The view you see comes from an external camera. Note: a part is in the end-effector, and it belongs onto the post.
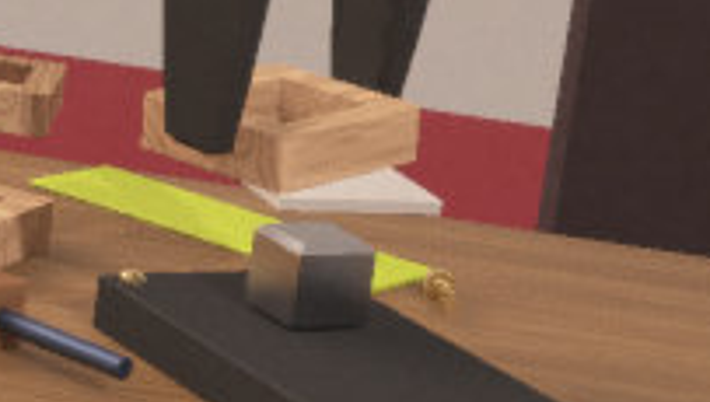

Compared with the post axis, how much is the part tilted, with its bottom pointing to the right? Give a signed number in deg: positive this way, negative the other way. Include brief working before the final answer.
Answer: Bottom at (278, 153)
10 mm back along its center line: (281, 110)
If it were straight, that would be at (284, 110)
The difference has a component of 3.4 px to the left
At about 4.52 px/mm, that's 3.4 / 4.52 = 0.8 mm
Its top leans asin(0.8 / 10) = 5° that way, so its bottom points to the right
Final answer: 5
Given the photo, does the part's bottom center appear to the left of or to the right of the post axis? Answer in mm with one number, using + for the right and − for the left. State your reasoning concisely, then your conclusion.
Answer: Bottom at (278, 153), post at (316, 232)
Gap along the axis ≈ 12.8 mm
Pushed straight on, it lands at (271, 208)
Its miss has a component of 48.3 px to the left
Scale that way ≈ 4.53 px/mm
Offset = 48.3 / 4.53 = 10.7 mm
Final answer: -10.7
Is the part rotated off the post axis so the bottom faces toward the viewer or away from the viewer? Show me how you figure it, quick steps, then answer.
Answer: If it were straight, the part would be seen about 77° from end-on
It's seen about 73° from end-on
Its top leans 77 - 73 = 4° toward the viewer, so its bottom points away from the viewer
Final answer: Away
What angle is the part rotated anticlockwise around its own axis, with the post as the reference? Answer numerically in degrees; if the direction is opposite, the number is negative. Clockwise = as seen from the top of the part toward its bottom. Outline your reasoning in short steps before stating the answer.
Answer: Across its bottom, its midline runs from (208, 130) to (352, 177)
Matched to the post, that would run from (228, 126) to (331, 181)
So it's rolled about 15° anticlockwise
Final answer: 15
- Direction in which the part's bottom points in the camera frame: [-0.04, 0.95, 0.30]
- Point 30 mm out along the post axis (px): (335, 99)
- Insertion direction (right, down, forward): [-0.12, 0.96, 0.25]
